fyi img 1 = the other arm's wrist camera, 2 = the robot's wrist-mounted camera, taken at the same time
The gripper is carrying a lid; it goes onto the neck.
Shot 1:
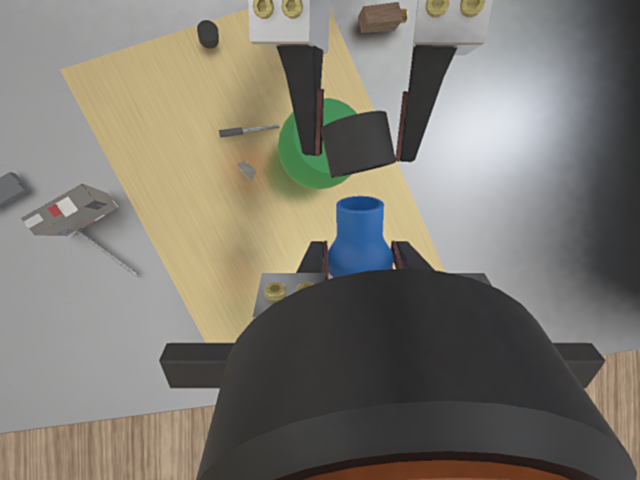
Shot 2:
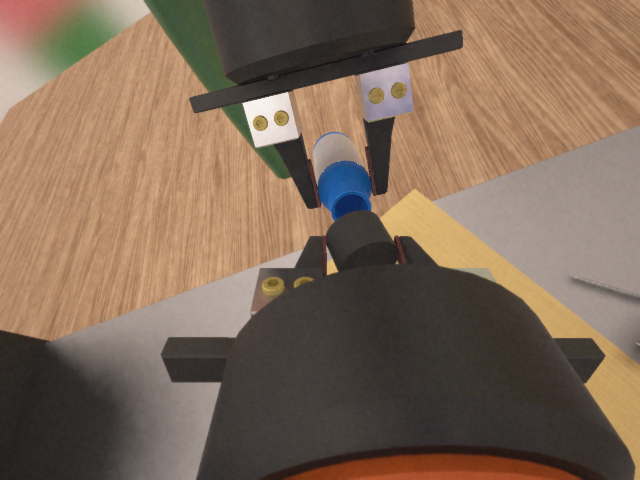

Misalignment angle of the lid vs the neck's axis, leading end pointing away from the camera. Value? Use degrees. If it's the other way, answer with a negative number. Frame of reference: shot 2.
-20
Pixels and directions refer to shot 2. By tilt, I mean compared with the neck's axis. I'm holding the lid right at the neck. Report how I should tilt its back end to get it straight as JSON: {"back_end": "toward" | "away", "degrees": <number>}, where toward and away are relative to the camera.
{"back_end": "toward", "degrees": 20}
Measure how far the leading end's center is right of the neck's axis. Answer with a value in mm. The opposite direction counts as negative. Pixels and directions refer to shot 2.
-1.7
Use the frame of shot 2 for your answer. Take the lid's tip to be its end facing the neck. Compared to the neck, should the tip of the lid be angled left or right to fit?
Right.
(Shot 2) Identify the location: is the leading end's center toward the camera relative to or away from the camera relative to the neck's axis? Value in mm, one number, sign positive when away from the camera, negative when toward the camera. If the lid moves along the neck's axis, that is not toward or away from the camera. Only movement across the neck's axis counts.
4.0
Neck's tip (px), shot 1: (359, 203)
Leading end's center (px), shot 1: (363, 170)
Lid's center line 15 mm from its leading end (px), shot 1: (353, 125)
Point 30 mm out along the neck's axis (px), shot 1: (360, 108)
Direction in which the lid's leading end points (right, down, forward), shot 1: [0.22, 0.97, 0.12]
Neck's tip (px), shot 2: (351, 210)
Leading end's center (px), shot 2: (352, 232)
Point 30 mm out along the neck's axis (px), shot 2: (363, 250)
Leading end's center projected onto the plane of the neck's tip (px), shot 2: (349, 219)
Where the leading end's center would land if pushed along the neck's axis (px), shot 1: (362, 199)
